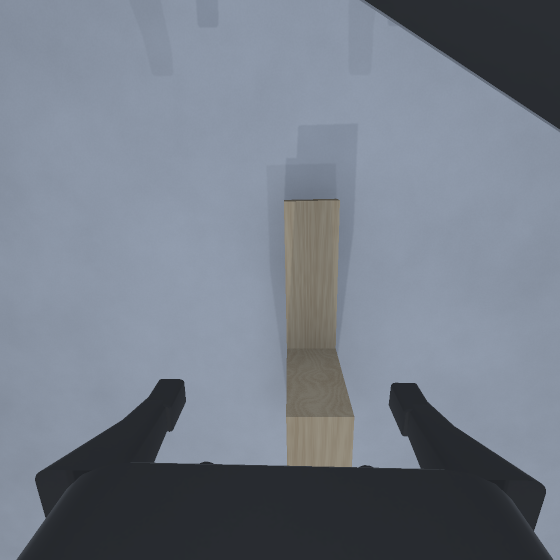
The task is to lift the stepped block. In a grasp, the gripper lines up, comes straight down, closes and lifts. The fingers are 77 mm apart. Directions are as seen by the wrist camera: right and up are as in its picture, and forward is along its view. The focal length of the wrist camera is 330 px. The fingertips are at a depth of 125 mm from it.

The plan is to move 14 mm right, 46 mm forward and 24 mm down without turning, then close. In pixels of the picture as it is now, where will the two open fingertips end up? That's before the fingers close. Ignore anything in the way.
[237, 407] and [387, 409]

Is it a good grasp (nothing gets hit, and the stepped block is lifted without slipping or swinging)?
Yes.
